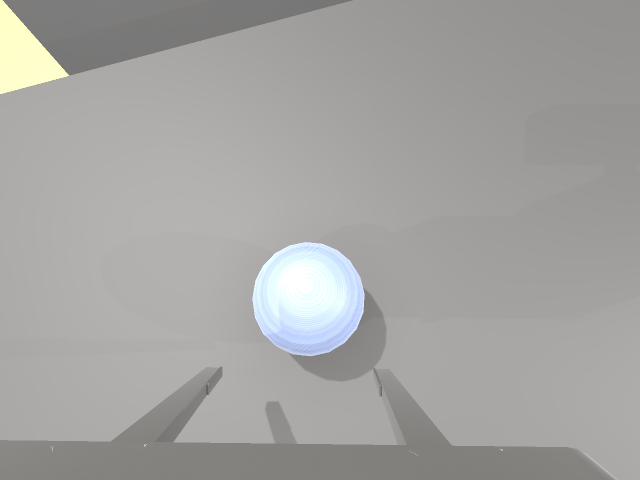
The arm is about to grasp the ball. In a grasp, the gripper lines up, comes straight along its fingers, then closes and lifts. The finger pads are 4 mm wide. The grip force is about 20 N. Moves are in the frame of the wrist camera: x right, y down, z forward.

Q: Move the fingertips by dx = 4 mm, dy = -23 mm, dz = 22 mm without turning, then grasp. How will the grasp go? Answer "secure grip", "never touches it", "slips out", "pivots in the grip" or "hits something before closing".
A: secure grip

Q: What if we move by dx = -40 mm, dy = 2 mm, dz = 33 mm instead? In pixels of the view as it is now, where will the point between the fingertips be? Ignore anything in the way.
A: (222, 350)

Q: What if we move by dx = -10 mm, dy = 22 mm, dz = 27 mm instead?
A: (280, 395)

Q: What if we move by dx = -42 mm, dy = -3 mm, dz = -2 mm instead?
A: (192, 366)
